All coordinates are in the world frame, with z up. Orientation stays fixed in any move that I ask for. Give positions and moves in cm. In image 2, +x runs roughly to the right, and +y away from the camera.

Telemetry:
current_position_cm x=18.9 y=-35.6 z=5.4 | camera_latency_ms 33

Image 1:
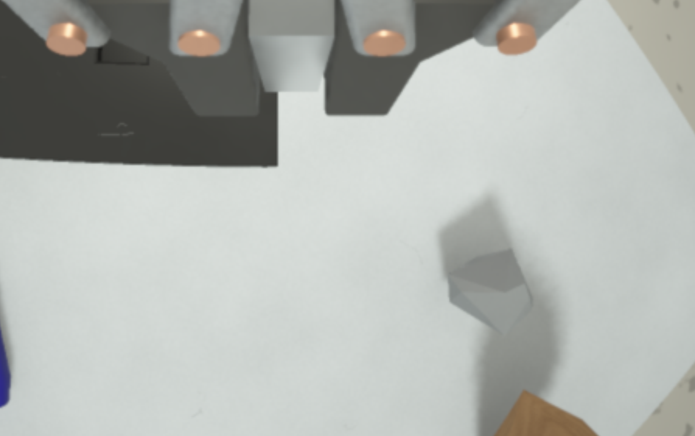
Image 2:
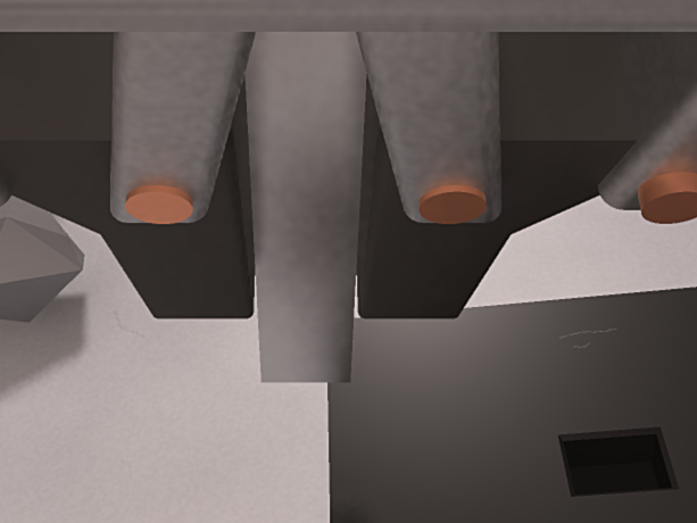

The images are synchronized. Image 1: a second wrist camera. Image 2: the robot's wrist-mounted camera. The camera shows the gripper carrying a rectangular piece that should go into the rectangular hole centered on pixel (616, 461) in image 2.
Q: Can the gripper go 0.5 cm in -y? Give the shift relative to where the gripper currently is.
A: x=0.0 y=-0.5 z=0.0

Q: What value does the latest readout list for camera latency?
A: 33 ms

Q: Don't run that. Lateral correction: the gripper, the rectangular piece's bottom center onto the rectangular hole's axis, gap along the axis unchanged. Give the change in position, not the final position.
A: x=3.3 y=-0.7 z=0.0
